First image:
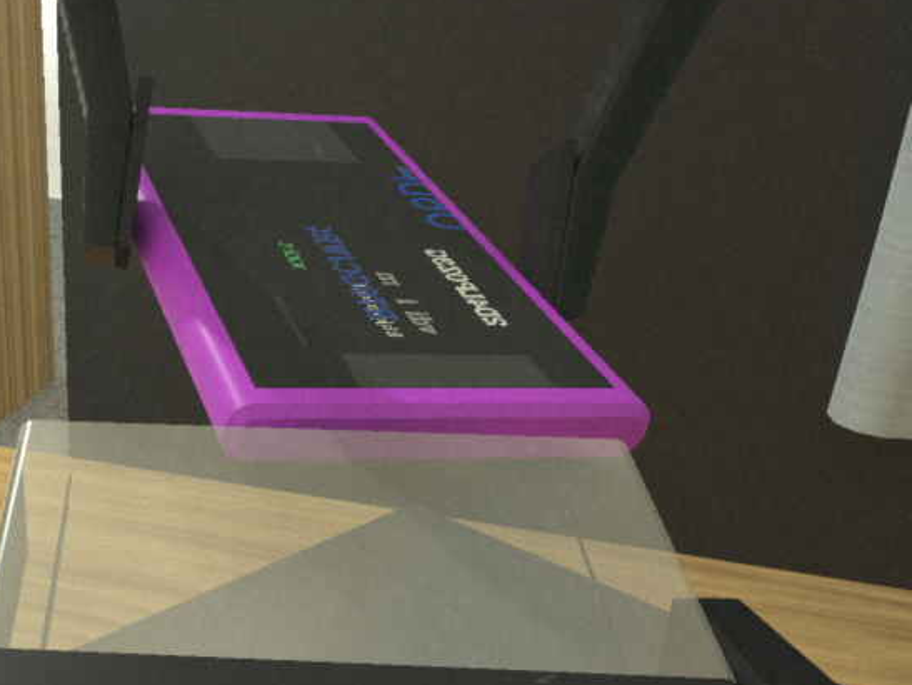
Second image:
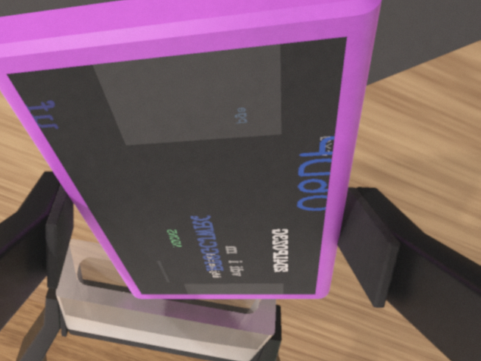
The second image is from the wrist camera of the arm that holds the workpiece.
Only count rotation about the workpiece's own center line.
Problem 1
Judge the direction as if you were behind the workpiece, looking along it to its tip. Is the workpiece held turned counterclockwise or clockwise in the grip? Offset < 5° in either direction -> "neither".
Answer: neither
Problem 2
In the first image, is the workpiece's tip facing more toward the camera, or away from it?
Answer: Toward
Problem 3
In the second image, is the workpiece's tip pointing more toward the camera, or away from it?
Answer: Away
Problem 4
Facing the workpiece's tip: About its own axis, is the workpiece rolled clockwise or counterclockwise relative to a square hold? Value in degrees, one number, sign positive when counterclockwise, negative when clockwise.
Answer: +1
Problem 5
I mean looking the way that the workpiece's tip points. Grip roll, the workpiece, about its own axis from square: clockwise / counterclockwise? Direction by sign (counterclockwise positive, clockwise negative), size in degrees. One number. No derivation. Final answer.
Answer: -1
